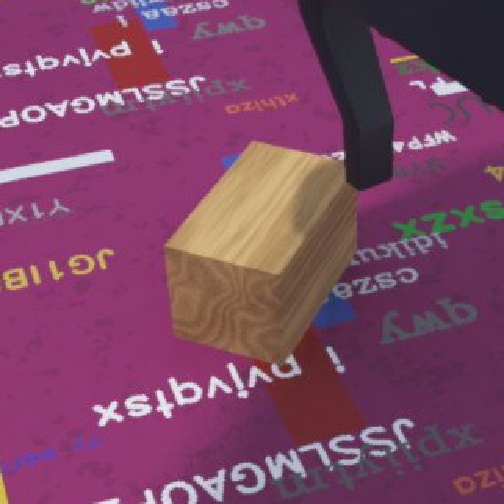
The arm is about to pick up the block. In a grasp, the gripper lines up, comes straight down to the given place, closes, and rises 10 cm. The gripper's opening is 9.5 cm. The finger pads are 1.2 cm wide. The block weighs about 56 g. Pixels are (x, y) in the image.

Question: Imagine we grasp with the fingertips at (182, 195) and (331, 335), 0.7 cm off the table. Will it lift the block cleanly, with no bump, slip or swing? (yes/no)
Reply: yes
